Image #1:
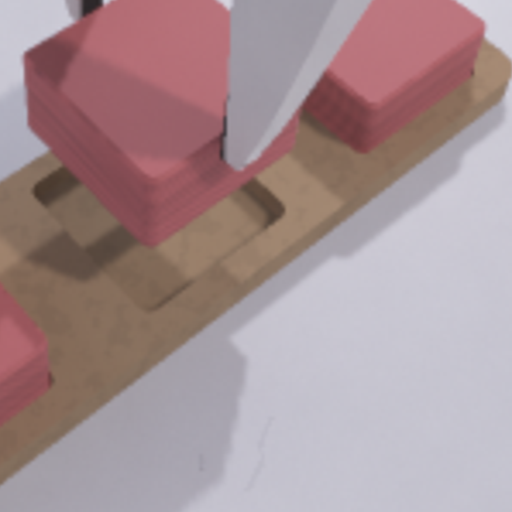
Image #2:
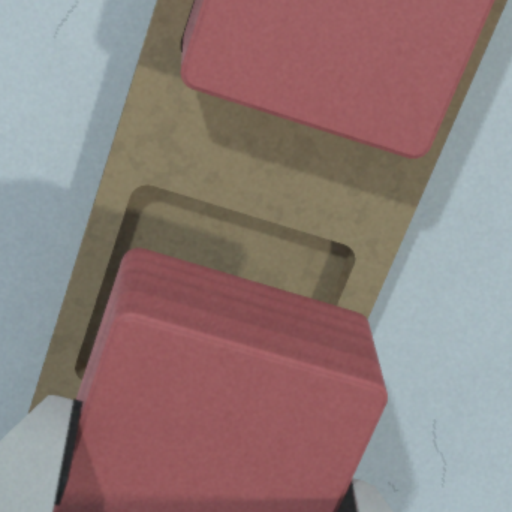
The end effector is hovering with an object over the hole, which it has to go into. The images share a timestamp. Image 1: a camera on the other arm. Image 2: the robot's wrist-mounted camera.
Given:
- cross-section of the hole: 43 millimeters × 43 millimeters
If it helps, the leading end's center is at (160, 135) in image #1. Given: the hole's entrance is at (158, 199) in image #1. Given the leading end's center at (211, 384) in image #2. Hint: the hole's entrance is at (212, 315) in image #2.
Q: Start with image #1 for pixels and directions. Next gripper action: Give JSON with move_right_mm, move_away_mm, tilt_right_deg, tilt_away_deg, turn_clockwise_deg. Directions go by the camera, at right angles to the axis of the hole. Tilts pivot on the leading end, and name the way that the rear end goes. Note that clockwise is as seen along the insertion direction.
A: {"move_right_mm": 0.2, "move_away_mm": 0.2, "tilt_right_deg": 0, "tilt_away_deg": 0, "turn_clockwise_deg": 0}
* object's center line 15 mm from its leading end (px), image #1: (162, 92)
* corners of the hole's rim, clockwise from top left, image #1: (26, 188), (168, 97), (291, 210), (147, 317)
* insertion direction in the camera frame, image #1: [-0.02, 0.66, 0.75]
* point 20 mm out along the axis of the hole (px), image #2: (212, 369)
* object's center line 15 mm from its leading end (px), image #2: (211, 434)
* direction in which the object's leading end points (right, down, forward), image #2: [0.00, -0.42, 0.91]
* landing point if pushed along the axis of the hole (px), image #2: (211, 316)
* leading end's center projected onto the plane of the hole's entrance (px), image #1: (157, 200)
